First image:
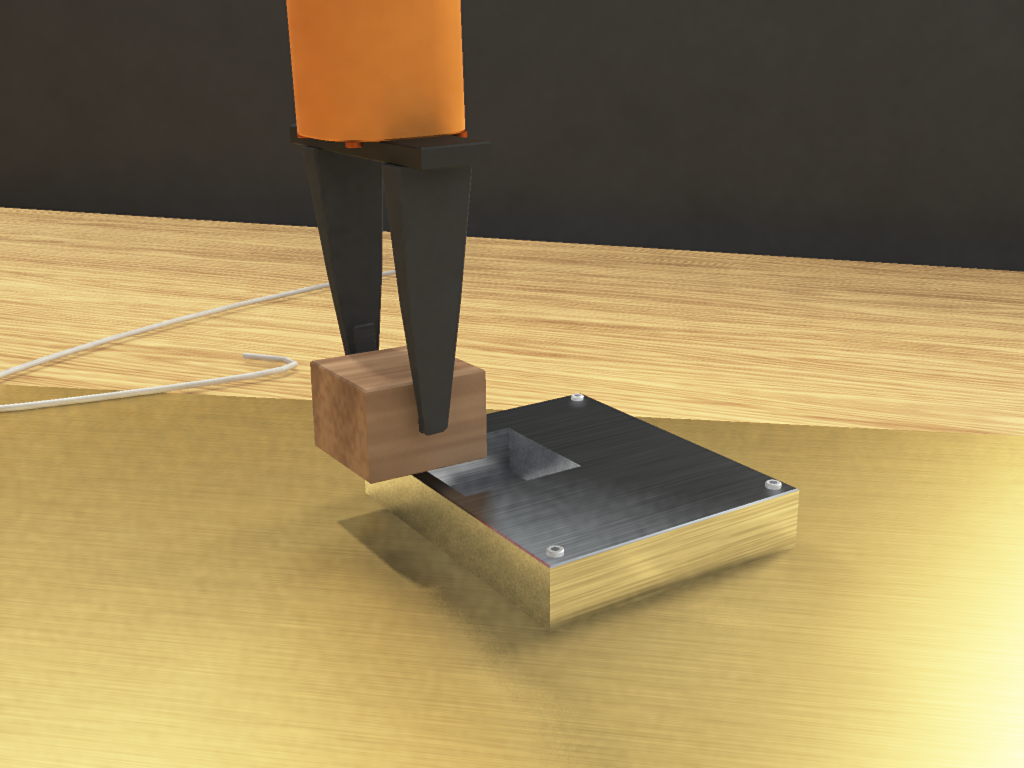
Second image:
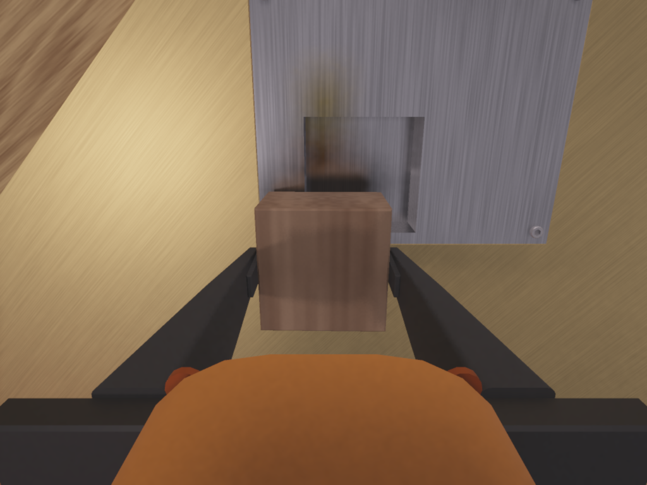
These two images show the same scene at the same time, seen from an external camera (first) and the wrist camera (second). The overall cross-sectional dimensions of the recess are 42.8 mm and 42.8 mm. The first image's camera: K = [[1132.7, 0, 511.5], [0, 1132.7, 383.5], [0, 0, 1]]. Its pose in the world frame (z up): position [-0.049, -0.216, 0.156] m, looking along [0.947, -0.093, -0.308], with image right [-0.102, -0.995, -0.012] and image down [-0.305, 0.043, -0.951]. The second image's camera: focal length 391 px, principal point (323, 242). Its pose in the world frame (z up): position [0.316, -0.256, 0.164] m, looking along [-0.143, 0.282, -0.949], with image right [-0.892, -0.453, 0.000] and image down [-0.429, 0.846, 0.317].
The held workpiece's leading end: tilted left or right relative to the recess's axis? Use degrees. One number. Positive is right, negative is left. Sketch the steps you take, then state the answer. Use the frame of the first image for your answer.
Leading end at (399, 452)
20 mm back along its center line: (397, 393)
If it were straight, that would be at (396, 393)
The difference has a component of 0.3 px right
At about 3.17 px/mm, that's 0.3 / 3.17 = 0.1 mm
Its tail end leans asin(0.1 / 20) = 0° that way
So: 0

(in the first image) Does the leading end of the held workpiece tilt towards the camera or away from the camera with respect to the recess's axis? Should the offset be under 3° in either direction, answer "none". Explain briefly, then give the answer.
Leading end at (399, 452)
20 mm back along its center line: (397, 393)
If it were straight, that would be at (396, 393)
The difference has a component of 0.5 px away from the camera
At about 0.99 px/mm, that's 0.5 / 0.99 = 0.5 mm
Its tail end leans asin(0.5 / 20) = 1° that way, so its leading end points towards the camera
So: none
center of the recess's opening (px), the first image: (488, 459)
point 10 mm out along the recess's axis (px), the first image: (488, 430)
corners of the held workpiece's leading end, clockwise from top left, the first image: (317, 447), (424, 425), (484, 458), (370, 484)
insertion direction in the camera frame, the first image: [0.01, 0.95, 0.31]
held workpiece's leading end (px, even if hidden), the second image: (324, 244)
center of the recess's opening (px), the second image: (362, 177)
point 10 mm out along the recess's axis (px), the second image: (364, 182)
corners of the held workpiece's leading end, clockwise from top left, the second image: (270, 193), (379, 193), (374, 292), (274, 291)
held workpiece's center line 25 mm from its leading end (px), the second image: (323, 268)
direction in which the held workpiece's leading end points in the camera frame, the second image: [0.02, -0.30, 0.95]
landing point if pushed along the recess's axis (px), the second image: (324, 241)
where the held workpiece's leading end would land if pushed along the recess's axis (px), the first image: (400, 462)

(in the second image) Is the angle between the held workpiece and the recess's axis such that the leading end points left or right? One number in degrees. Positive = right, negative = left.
1
